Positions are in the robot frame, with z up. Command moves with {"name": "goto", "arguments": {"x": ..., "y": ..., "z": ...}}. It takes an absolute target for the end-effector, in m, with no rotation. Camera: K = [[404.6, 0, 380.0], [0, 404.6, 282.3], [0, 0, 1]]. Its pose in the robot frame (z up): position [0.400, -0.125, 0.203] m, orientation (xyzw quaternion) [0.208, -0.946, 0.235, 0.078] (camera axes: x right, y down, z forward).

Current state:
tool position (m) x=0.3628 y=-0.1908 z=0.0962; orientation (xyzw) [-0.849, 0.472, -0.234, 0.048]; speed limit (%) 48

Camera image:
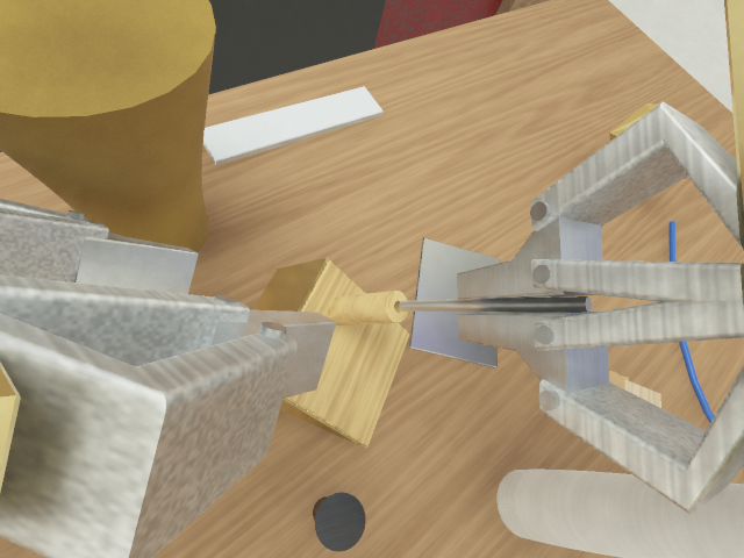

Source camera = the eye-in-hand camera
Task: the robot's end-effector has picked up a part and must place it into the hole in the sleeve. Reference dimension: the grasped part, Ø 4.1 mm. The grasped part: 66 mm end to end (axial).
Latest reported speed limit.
48%
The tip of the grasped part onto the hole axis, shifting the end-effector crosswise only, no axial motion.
{"name": "goto", "arguments": {"x": 0.3600, "y": -0.1932, "z": 0.0943}}
